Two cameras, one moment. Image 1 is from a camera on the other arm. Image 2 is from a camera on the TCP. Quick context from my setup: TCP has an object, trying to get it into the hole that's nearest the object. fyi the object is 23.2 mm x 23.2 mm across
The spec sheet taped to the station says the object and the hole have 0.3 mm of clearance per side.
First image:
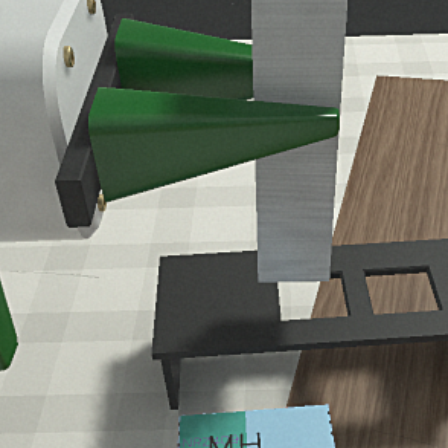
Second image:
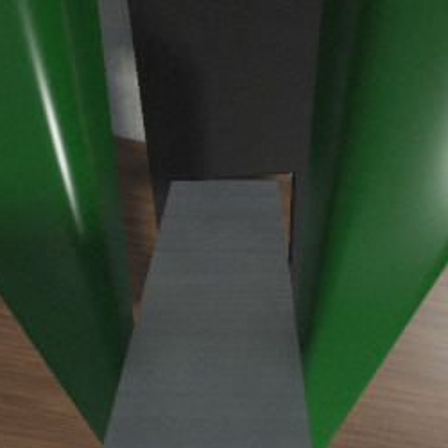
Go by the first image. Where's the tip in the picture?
(292, 258)
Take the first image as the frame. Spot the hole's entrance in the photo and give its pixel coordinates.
(312, 294)
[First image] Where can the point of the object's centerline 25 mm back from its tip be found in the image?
(293, 197)
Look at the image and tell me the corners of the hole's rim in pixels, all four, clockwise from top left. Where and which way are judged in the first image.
(277, 275), (340, 271), (349, 314), (281, 319)
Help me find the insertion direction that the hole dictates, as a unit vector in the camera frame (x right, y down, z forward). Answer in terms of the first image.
[0.02, 0.73, 0.68]
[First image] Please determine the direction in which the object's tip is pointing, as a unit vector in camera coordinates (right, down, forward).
[-0.01, 0.70, 0.72]
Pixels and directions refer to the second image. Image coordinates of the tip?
(224, 232)
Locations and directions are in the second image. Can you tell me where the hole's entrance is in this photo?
(247, 223)
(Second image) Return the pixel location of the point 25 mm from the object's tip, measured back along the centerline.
(221, 286)
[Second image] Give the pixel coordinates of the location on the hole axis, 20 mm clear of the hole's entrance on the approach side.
(251, 255)
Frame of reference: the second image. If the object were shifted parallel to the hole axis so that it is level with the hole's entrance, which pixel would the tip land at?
(222, 198)
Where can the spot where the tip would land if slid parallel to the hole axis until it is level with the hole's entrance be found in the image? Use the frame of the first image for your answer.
(293, 307)
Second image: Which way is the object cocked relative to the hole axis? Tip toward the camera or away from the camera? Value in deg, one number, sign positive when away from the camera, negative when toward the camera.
-1
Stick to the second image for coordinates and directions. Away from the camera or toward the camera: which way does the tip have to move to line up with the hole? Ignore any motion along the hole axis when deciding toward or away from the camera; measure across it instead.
Away
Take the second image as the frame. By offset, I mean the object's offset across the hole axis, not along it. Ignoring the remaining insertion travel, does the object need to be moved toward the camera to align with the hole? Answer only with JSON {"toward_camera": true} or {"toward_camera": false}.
{"toward_camera": false}
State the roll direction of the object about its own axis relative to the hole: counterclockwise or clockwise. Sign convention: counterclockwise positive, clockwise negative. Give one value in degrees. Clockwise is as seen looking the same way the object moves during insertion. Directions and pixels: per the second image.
-3
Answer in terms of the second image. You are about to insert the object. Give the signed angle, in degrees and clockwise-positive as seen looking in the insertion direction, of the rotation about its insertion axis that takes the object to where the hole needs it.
-3°
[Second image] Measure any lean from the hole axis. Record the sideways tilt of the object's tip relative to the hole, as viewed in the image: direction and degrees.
Right, 3°
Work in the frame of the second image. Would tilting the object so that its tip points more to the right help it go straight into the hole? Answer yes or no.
no
